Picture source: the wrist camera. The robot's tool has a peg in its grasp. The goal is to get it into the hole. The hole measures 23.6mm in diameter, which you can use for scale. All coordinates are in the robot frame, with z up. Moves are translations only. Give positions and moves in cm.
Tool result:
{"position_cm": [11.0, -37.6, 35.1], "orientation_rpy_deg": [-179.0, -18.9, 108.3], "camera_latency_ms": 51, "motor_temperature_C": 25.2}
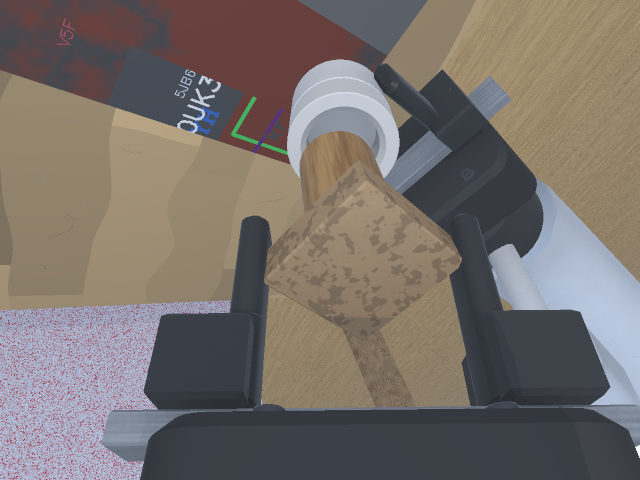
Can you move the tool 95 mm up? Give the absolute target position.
[11.0, -37.6, 44.6]
